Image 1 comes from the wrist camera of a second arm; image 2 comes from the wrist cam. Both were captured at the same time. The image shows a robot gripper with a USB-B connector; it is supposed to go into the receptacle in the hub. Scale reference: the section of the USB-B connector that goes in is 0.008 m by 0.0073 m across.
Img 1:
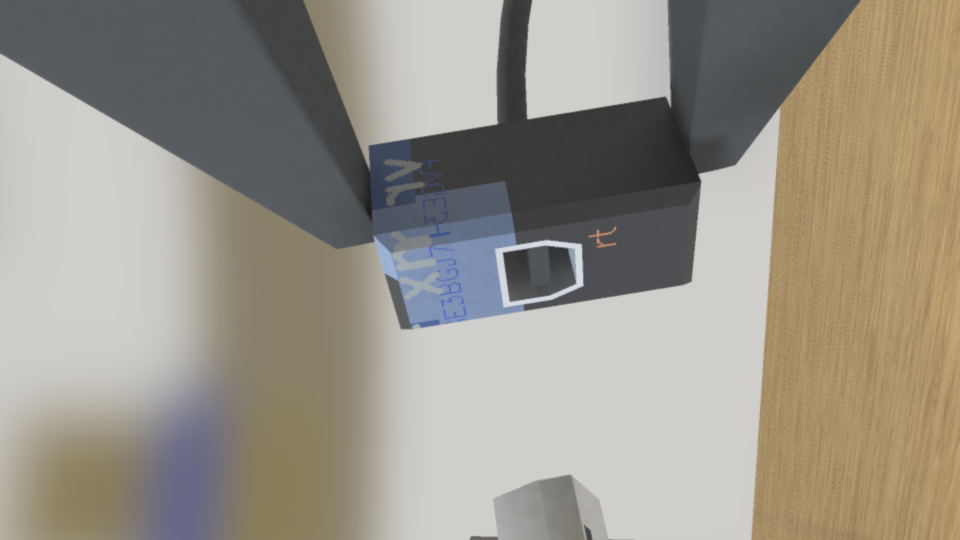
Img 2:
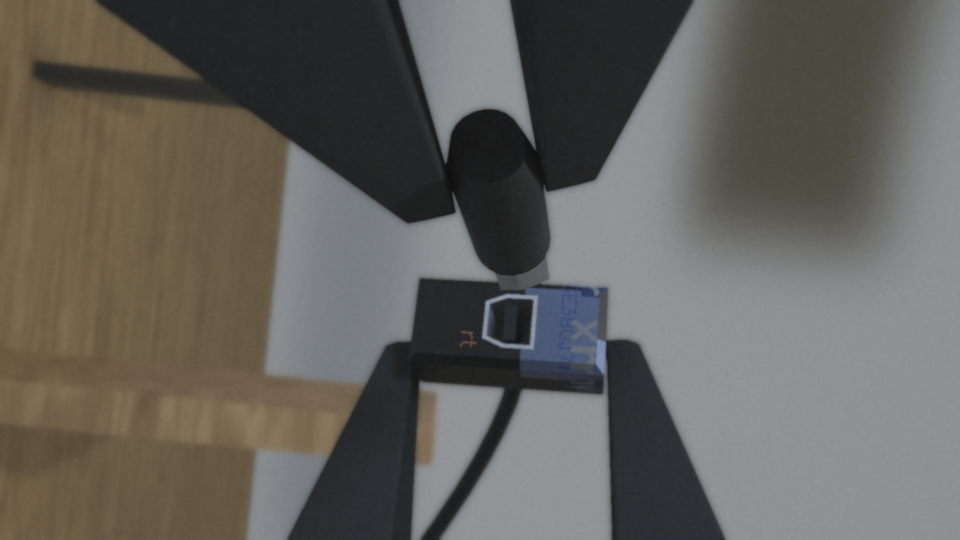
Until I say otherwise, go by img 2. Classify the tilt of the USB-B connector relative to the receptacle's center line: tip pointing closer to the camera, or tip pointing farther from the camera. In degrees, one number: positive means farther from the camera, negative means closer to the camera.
2.0
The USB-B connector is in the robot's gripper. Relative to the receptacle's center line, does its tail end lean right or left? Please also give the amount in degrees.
left, 0.6°
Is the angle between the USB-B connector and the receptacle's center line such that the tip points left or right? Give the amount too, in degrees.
right, 0.6°
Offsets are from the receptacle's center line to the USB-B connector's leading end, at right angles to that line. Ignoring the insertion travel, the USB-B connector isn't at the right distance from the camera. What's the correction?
Move it farther from the camera.
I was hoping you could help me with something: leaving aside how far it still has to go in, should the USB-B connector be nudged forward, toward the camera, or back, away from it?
back
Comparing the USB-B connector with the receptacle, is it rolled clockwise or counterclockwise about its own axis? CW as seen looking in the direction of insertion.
counterclockwise
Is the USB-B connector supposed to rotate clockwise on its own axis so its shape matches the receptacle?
yes
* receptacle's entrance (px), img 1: (540, 272)
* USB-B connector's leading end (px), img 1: (549, 499)
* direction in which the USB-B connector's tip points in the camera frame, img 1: [-0.11, -0.71, 0.69]
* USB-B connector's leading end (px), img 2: (517, 265)
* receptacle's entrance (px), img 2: (509, 320)
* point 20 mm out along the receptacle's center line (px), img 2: (498, 280)
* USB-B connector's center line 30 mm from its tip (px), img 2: (496, 179)
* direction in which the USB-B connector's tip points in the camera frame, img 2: [0.13, 0.33, 0.93]
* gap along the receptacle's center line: 26.9 mm
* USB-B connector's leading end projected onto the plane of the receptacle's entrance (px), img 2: (530, 321)
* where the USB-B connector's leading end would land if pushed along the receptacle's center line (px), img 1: (508, 278)
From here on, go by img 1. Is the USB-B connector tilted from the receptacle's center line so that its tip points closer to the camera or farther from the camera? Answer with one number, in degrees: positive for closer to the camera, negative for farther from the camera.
-2.1
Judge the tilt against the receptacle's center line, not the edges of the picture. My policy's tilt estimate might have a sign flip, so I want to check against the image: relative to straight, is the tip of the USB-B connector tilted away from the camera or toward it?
The tip is tilted away from the camera.
